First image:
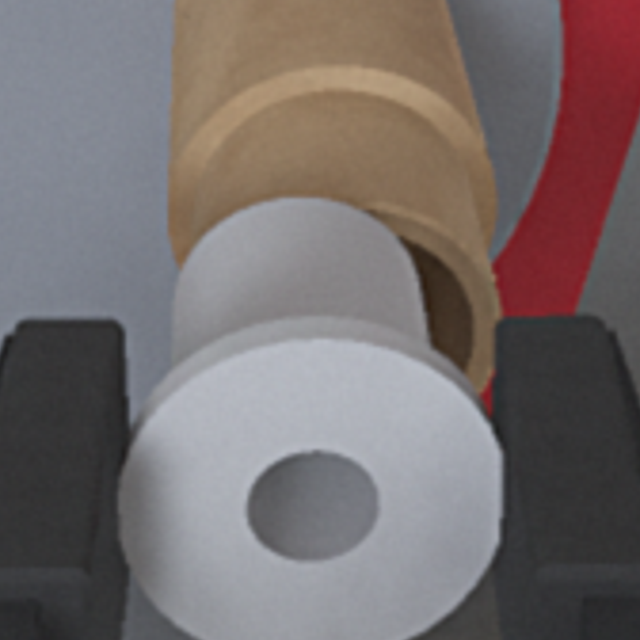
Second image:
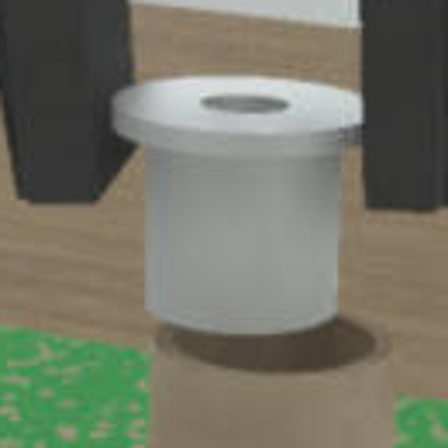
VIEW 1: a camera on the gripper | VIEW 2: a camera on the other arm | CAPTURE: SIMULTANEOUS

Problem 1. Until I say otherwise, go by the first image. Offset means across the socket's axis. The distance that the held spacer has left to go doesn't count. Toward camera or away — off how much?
4.3 mm toward the camera.
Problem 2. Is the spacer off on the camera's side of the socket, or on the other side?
the camera's side
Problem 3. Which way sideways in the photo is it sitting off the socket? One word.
left
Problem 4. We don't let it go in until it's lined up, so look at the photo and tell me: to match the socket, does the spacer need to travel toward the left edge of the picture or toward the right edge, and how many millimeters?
Toward the right edge, 3.2 mm
